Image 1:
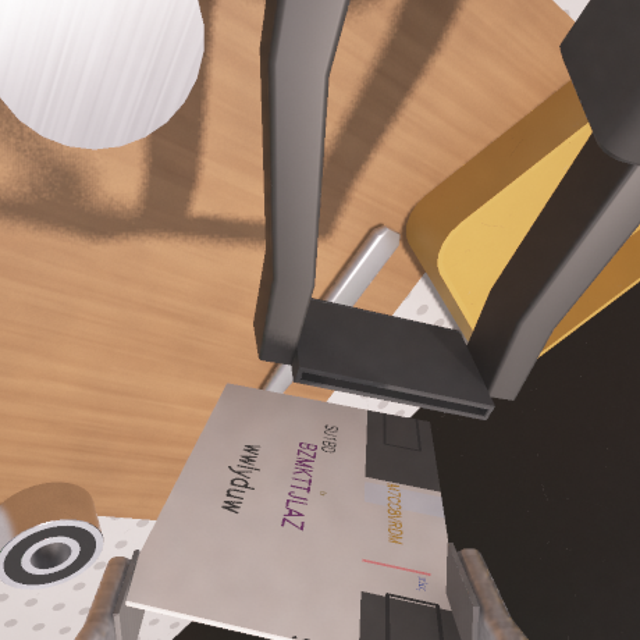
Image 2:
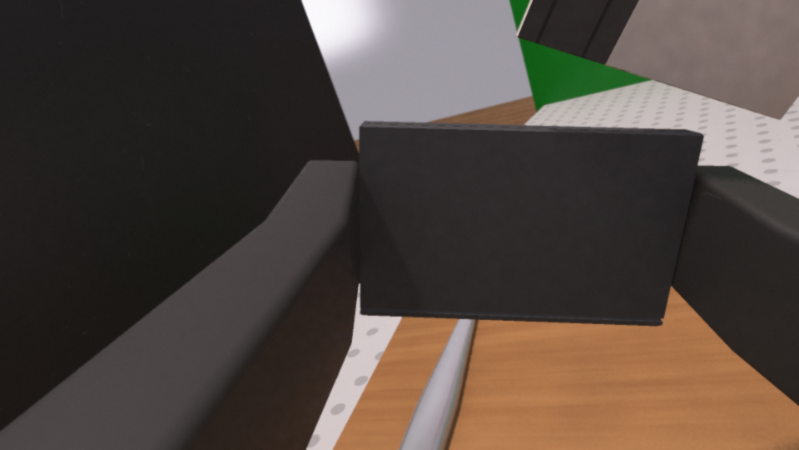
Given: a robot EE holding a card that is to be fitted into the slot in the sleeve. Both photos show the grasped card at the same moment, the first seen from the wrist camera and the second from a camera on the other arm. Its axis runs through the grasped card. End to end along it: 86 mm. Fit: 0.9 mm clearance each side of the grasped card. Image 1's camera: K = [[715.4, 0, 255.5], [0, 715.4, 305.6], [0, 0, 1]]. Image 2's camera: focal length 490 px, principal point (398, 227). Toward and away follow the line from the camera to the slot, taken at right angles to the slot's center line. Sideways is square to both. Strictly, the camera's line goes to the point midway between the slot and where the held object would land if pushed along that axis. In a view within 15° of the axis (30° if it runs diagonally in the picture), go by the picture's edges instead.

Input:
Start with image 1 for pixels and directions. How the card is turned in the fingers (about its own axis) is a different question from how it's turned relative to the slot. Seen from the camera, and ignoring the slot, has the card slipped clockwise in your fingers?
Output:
Yes
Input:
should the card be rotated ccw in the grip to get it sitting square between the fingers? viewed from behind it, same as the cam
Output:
yes
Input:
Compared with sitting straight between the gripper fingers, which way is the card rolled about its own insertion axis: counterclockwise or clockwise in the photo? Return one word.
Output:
clockwise
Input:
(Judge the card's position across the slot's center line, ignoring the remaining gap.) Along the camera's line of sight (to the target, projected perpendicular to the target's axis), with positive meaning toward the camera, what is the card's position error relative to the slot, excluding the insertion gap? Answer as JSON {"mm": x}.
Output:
{"mm": 10.6}
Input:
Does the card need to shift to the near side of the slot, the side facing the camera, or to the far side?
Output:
far
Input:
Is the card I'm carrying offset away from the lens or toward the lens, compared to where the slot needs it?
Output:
It's offset toward the lens.
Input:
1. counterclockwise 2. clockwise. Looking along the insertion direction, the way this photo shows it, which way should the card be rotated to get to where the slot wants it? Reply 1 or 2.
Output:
2
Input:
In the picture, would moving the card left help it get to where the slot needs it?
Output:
No
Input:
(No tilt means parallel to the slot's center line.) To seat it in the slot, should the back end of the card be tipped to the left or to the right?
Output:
right
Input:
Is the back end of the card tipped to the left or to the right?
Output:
left
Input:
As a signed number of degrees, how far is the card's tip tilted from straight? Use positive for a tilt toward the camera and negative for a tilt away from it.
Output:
-20°
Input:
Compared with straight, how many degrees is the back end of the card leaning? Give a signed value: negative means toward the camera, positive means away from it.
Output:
-20°
